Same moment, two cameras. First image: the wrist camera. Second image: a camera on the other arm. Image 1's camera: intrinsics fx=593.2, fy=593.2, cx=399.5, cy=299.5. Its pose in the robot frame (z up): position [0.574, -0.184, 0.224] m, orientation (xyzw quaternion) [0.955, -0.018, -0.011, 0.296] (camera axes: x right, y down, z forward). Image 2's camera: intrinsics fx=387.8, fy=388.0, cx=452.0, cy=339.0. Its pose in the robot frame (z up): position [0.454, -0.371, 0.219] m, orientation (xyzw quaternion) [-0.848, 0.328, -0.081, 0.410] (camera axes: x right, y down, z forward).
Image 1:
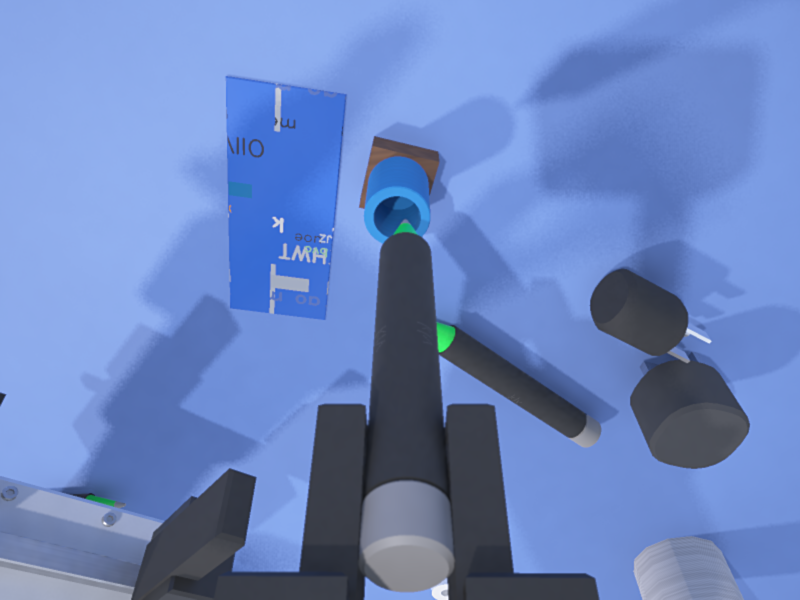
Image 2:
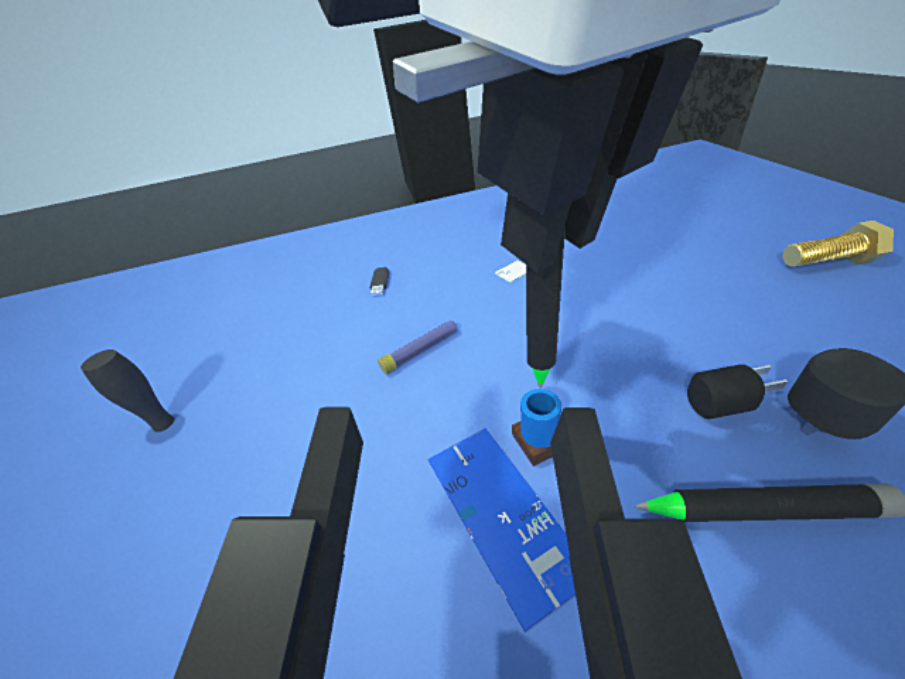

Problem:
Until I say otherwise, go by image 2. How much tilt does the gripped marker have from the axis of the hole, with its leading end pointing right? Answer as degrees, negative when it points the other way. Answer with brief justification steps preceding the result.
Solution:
Leading end at (540, 387)
50 mm back along its center line: (542, 318)
If it were straight, that would be at (542, 318)
The difference has a component of 0.5 px right
At about 2.11 px/mm, that's 0.5 / 2.11 = 0.2 mm
Its rear end leans asin(0.2 / 50) = 0° that way
=> 0
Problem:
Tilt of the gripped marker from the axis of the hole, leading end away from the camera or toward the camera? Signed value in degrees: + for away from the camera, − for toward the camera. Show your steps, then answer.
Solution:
If it were straight, the gripped marker would be seen about 42° from end-on
It's seen about 42° from end-on
Its rear end leans 42 - 42 = 0°
=> 0
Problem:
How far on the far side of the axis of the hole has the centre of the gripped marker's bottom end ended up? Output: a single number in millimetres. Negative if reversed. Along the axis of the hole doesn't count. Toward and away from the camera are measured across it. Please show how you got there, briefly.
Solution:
Image 2: leading end at (540, 387), hole at (540, 403)
Image 1: leading end at (405, 221), hole at (397, 218)
Let g be the gap along the axis, d the offset away from image 2's camera, and s the offset to the right in image 2
s ≈ -0.5 mm
In image 2 it looks 9.2 mm out along the axis: 0.63 g + 0.77 d = 9.2
In image 1 it looks 1.1 mm out along the axis: 0.45 g - 0.63 d + 0.64 s = 1.1
Solving: g = 9.3 mm, d = 4.4 mm
=> 4.4
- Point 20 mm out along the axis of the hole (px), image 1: (396, 246)
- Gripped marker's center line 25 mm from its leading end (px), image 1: (405, 260)
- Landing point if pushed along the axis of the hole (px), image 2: (540, 397)
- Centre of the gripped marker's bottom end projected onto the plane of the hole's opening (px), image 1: (405, 209)
